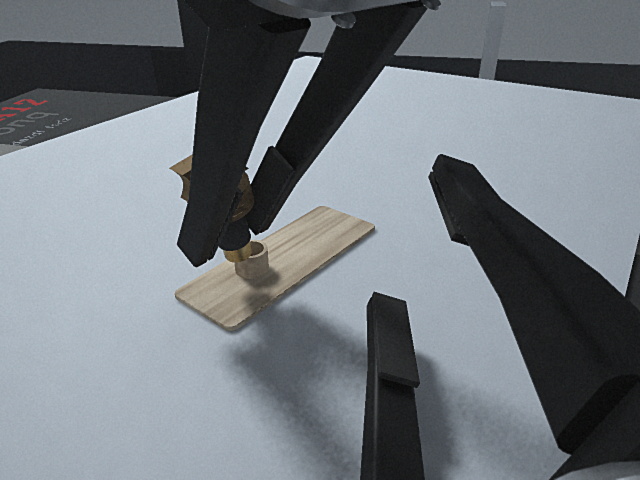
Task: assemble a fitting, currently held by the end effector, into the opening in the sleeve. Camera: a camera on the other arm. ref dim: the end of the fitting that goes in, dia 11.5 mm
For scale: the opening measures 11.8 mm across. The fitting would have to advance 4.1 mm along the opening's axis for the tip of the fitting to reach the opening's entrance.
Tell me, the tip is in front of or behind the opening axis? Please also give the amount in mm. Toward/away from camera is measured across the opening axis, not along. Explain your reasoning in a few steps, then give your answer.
Tip at (238, 253), opening at (250, 248)
Gap along the axis ≈ 4.1 mm
Pushed straight in, it lands at (239, 261)
Its miss has a component of 11.9 px toward the viewer
Scale that way ≈ 1.3 px/mm
Offset = 11.9 / 1.3 = 9.2 mm
Answer: in front, 9.2 mm

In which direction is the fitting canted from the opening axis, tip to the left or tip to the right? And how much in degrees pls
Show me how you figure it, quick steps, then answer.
Tip at (238, 253)
10 mm back along its center line: (232, 234)
If it were straight, that would be at (236, 232)
The difference has a component of 3.9 px to the left
At about 2.57 px/mm, that's 3.9 / 2.57 = 1.5 mm
Its upper end leans asin(1.5 / 10) = 9° that way, so its tip points to the right
Answer: right, 9°

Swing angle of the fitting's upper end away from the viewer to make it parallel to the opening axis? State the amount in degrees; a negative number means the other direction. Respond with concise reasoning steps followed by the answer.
Tip at (238, 253)
10 mm back along its center line: (232, 234)
If it were straight, that would be at (236, 232)
The difference has a component of 1.8 px toward the viewer
At about 1.29 px/mm, that's 1.8 / 1.29 = 1.4 mm
Its upper end leans asin(1.4 / 10) = 8° that way, so its tip points away from the viewer
Answer: 8
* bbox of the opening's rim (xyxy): [236, 241, 263, 256]
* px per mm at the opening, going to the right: 2.4
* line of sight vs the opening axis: 58°
